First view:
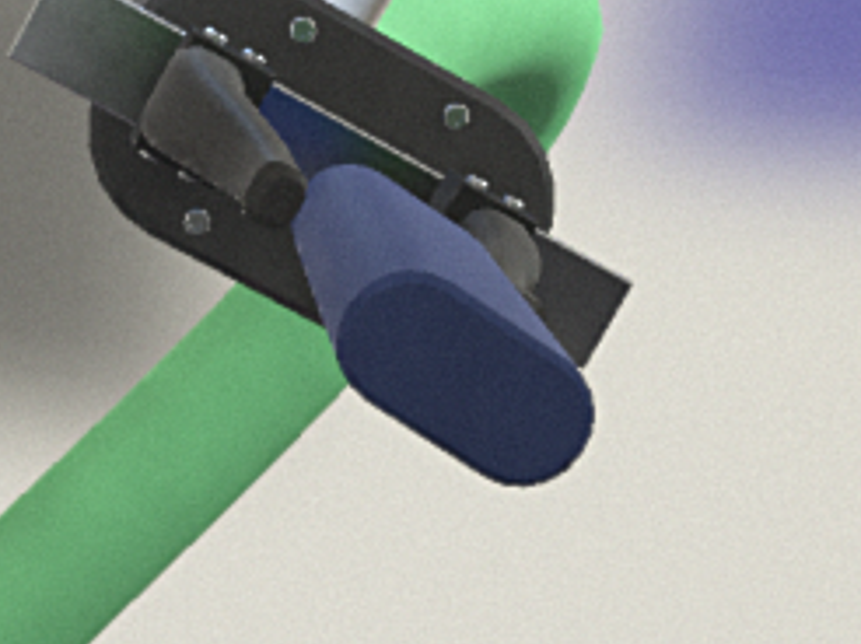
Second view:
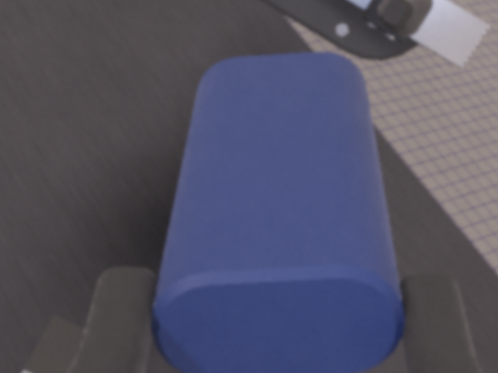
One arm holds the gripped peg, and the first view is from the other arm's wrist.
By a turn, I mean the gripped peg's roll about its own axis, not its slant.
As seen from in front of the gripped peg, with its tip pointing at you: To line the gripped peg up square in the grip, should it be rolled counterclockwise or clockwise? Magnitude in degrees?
counterclockwise, 5 deg
